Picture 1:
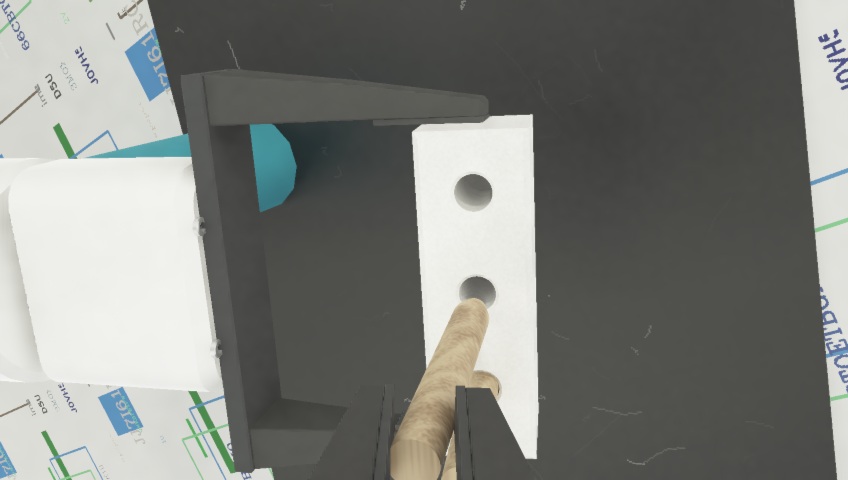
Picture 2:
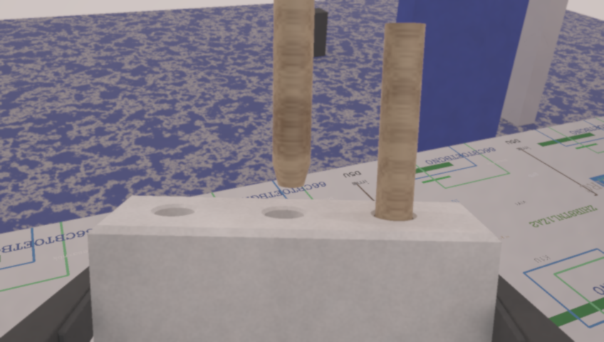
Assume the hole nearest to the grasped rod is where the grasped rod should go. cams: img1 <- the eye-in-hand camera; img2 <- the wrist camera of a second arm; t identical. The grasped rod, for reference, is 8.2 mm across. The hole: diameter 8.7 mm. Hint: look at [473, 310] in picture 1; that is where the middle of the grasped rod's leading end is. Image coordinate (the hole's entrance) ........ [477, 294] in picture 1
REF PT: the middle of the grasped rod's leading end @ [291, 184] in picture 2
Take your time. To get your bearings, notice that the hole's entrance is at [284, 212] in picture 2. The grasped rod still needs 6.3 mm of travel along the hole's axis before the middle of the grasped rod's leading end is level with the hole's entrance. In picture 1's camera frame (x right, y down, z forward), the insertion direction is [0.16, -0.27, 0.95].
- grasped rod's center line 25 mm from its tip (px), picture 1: [455, 355]
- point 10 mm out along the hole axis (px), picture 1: [472, 310]
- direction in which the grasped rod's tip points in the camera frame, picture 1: [0.20, -0.27, 0.94]
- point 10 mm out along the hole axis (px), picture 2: [285, 167]
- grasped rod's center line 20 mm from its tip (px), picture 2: [292, 91]
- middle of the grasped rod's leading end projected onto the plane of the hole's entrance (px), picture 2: [290, 212]
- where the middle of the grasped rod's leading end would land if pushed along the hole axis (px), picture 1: [476, 300]

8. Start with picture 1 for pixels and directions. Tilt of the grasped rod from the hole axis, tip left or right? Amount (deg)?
2.2° right

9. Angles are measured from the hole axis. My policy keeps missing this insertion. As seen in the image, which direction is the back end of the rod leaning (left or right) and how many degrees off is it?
Left, 2.2 degrees

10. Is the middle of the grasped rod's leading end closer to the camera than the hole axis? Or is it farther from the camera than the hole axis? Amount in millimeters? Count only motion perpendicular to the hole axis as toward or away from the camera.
1.3 mm farther

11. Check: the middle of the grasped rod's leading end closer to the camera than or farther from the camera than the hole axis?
farther

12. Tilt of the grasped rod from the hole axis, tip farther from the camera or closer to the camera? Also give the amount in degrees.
0.5° closer

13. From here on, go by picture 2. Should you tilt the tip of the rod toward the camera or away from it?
toward

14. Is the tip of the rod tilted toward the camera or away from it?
away

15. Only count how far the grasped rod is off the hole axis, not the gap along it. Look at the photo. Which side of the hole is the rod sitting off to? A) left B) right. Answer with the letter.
B

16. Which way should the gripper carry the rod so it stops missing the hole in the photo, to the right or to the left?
It should carry it to the left.
